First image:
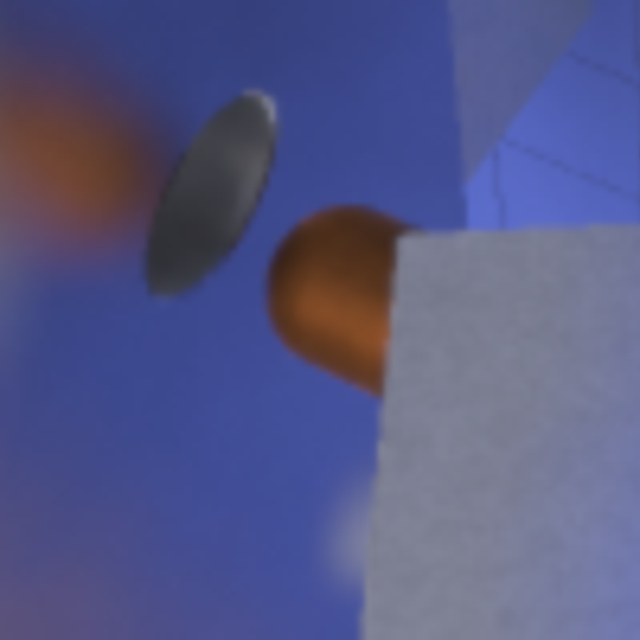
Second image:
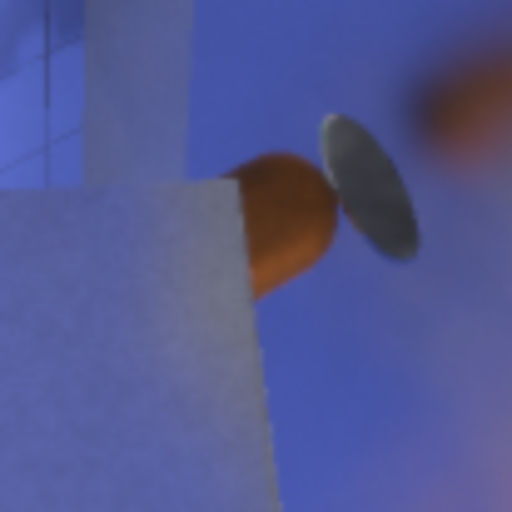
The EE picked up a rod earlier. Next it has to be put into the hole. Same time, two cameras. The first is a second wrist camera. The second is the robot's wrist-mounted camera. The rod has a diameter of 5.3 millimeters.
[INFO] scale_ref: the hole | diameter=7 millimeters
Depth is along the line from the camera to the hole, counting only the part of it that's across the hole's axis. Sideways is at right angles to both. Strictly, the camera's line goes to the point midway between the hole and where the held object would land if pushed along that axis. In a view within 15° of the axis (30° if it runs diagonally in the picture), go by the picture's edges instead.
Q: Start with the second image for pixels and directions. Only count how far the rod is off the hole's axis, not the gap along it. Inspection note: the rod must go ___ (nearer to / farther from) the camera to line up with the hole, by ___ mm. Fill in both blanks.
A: Farther from, 1.5 mm

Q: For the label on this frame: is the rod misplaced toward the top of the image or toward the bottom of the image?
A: Top

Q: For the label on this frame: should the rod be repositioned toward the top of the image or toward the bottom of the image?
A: Bottom
